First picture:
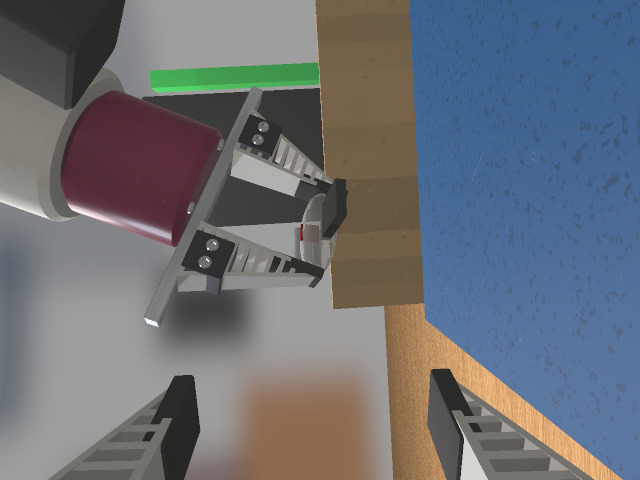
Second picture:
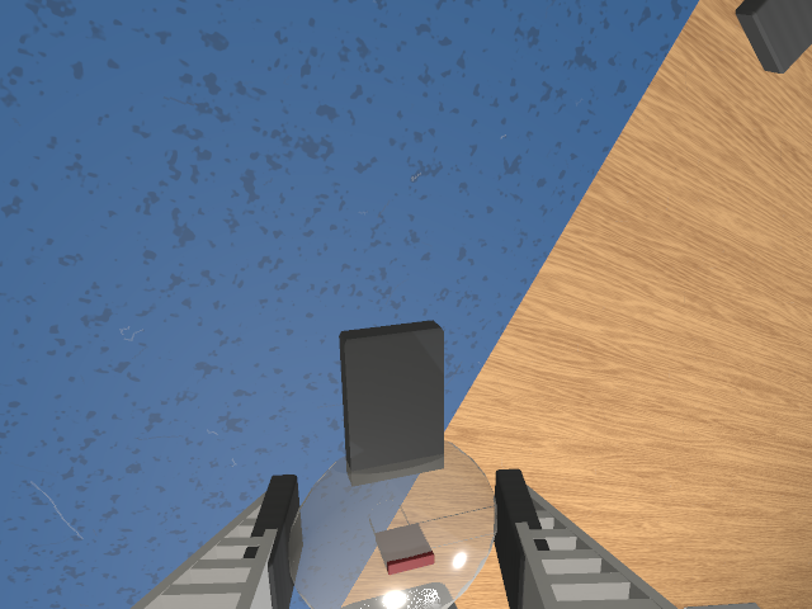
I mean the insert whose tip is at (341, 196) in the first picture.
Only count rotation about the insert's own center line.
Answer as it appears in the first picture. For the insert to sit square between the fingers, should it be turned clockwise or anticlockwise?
clockwise

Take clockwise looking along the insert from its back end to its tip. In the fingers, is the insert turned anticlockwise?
no

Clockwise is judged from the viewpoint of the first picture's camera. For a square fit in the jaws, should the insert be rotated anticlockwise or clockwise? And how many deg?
clockwise, 16.6 deg

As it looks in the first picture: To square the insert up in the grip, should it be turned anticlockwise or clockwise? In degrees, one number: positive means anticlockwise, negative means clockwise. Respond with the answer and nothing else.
-16.6
